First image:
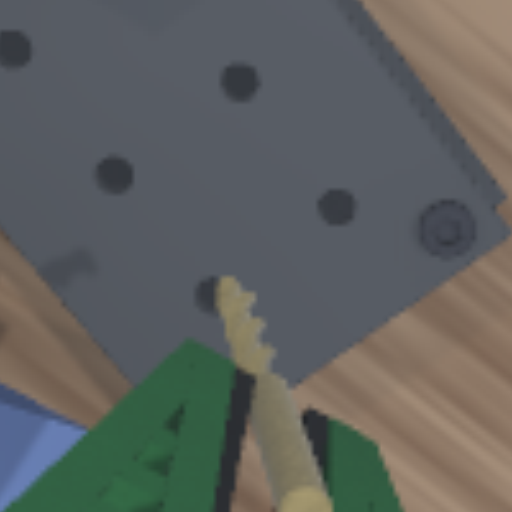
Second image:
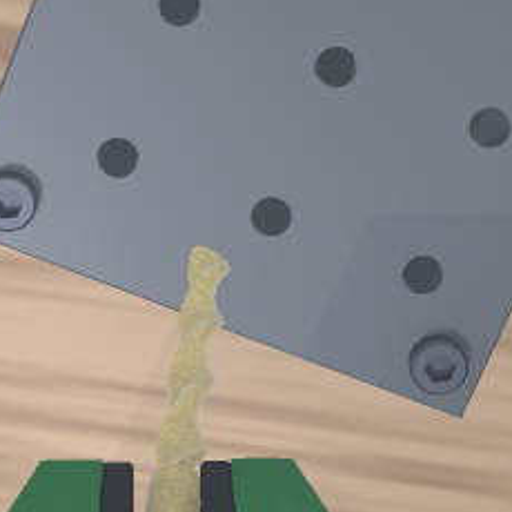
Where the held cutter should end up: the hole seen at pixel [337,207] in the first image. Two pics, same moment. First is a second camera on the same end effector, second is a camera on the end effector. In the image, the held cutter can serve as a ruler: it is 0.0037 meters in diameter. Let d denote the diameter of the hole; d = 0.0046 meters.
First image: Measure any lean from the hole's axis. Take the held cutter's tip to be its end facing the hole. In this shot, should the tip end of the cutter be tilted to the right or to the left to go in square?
It should be tilted to the right.

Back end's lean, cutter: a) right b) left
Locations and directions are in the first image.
a

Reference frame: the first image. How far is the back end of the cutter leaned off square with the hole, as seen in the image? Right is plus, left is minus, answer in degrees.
8°

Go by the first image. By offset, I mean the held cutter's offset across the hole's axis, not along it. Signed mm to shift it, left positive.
-9.2 mm

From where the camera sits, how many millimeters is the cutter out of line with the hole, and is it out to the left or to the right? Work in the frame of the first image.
9.2 mm, to the left

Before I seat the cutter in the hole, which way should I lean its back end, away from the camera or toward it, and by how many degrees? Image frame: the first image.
Away from the camera, by 6 degrees.

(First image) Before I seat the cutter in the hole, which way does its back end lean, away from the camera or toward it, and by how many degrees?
Toward the camera, by 6 degrees.

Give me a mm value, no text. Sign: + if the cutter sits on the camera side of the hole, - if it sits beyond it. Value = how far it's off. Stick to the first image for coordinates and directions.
1.6

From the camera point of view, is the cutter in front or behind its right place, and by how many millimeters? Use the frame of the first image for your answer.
In front, 1.6 mm

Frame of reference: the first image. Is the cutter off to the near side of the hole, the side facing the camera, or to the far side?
near
